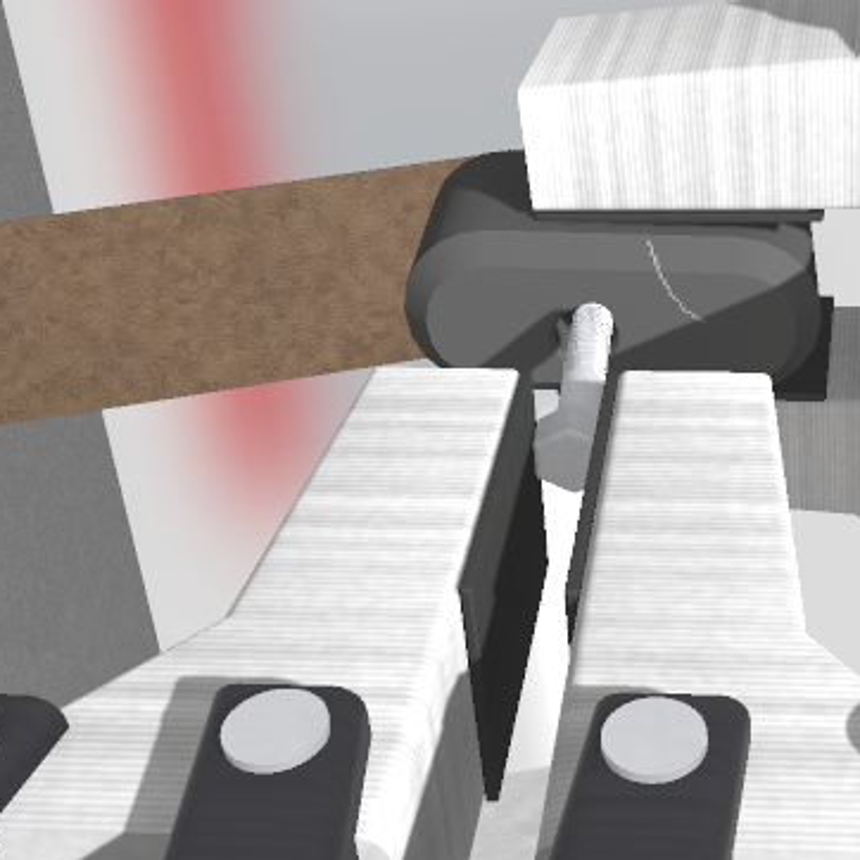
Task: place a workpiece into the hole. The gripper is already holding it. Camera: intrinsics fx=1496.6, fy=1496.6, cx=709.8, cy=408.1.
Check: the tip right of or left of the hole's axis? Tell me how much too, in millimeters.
Right, 1 mm
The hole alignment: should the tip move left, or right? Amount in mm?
Left, 1 mm
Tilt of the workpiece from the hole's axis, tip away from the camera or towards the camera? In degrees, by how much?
Towards, 1.7 degrees
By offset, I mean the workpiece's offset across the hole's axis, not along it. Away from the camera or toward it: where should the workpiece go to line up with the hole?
Away from it
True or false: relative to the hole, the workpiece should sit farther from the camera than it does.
True
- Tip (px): (593, 319)
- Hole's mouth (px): (583, 336)
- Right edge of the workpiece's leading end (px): (613, 322)
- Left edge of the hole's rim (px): (554, 332)
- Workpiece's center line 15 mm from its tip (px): (574, 443)
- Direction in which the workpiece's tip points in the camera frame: [0.02, -0.59, 0.81]
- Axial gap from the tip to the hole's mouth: 3 mm
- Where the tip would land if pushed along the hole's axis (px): (595, 300)
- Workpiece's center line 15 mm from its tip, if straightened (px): (577, 438)
